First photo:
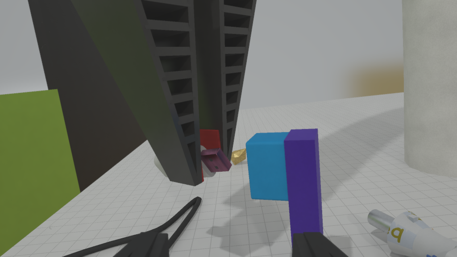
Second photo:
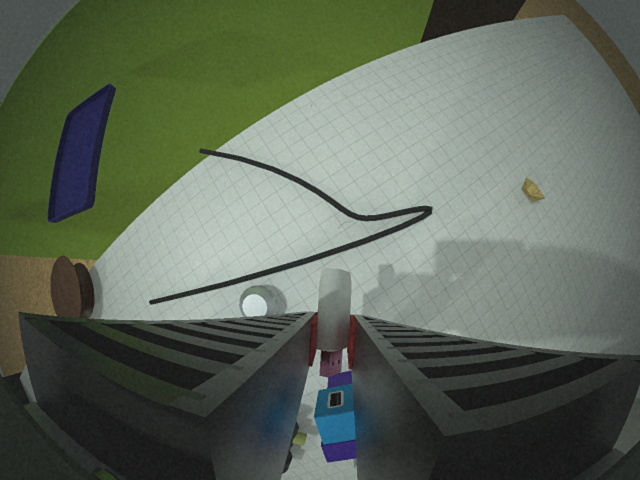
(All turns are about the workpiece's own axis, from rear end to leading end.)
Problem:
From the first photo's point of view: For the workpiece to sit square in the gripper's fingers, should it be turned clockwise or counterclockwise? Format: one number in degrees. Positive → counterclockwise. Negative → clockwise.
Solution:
-28

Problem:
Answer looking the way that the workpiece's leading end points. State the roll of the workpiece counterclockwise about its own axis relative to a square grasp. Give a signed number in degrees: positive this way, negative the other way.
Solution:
-28

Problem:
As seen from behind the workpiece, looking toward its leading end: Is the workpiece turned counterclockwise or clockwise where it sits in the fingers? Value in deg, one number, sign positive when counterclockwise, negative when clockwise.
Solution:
-28
